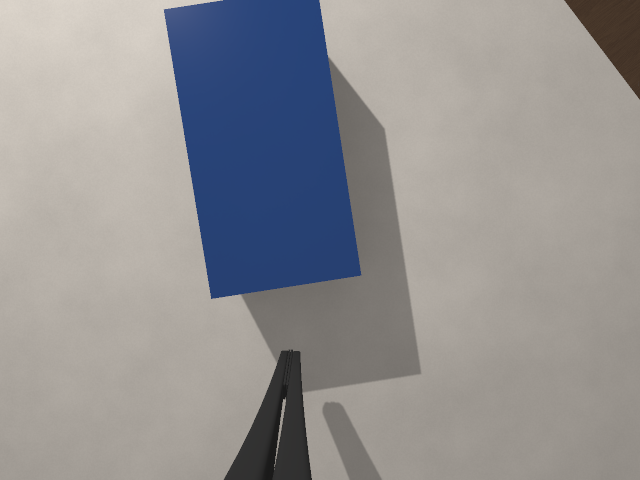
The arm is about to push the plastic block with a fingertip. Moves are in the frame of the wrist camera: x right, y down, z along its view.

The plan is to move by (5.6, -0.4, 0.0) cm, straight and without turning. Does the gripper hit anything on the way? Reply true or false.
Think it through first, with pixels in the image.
Path of the gripper's tip: (290, 356) to (421, 347)
Height above the table: 2.1 cm to 2.1 cm
Nothing is in the way.
Answer: false

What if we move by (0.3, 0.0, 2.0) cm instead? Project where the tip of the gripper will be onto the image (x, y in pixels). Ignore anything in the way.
(300, 341)

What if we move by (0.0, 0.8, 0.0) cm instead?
(291, 375)

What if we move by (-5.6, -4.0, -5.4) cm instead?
(57, 277)

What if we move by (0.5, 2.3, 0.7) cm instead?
(303, 402)
